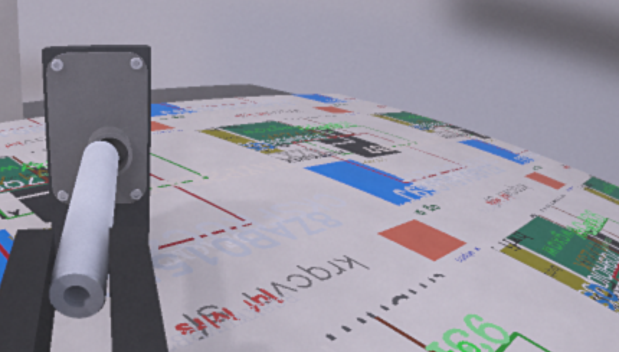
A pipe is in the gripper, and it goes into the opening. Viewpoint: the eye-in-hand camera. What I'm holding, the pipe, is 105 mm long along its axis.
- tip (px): (100, 157)
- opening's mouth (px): (109, 155)
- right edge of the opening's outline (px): (128, 155)
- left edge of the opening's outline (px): (90, 156)
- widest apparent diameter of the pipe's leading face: 36 px
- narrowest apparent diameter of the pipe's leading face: 33 px
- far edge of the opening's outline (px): (110, 173)
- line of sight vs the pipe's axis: 21°
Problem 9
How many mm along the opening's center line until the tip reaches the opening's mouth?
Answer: Unclear from this far: probably 0 to 18 mm. A closer look would settle it.
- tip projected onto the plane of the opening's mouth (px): (100, 153)
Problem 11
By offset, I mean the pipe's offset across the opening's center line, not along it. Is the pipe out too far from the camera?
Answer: No
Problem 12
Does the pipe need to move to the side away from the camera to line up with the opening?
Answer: Yes
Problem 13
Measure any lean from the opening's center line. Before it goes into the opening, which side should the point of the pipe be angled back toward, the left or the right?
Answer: It should be angled back toward the left.
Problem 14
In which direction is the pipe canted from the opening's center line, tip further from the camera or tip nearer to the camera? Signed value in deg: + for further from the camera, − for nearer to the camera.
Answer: -5
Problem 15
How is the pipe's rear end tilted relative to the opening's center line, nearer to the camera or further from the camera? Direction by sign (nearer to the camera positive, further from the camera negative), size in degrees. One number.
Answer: -5
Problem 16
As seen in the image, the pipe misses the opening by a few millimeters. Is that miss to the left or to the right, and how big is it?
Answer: To the left, 4.1 mm
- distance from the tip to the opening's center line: 4.4 mm
